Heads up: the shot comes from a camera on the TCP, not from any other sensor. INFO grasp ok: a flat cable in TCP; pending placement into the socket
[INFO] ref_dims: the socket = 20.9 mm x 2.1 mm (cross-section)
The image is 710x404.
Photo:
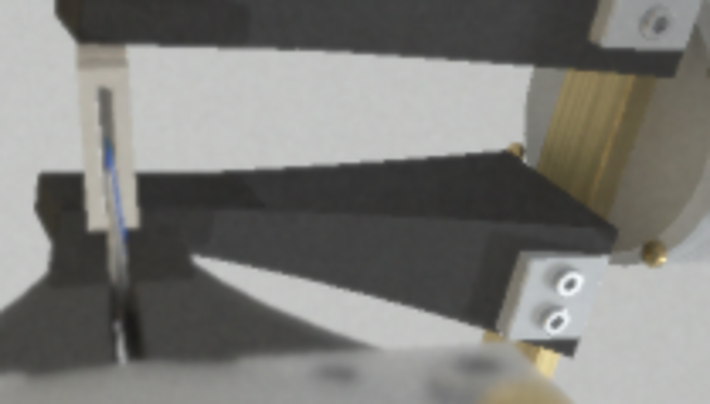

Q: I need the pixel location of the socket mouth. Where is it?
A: (108, 152)
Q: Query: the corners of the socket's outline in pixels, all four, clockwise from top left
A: (96, 88), (110, 87), (119, 212), (105, 213)
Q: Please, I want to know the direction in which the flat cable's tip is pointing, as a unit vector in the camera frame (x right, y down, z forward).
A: [-0.02, -0.52, 0.86]
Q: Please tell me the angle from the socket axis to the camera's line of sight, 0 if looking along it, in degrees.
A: 25 deg
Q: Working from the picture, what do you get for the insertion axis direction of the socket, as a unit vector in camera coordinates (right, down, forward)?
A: [-0.03, -0.52, 0.86]
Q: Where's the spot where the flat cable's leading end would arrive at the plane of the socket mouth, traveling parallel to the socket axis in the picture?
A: (115, 180)
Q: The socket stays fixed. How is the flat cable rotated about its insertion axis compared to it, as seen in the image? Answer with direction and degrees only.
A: counterclockwise 5 degrees
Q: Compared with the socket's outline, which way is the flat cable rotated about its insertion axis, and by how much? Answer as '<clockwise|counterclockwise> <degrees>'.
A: counterclockwise 5
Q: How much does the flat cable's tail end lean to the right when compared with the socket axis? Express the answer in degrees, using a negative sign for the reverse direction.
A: -1
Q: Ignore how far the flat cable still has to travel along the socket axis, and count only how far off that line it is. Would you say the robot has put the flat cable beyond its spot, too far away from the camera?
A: Yes
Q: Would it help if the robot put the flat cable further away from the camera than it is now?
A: No
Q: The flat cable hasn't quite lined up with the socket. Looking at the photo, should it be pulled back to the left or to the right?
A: It should be pulled back to the left.
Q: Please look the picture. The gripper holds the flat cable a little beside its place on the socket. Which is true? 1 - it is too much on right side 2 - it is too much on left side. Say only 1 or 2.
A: 1
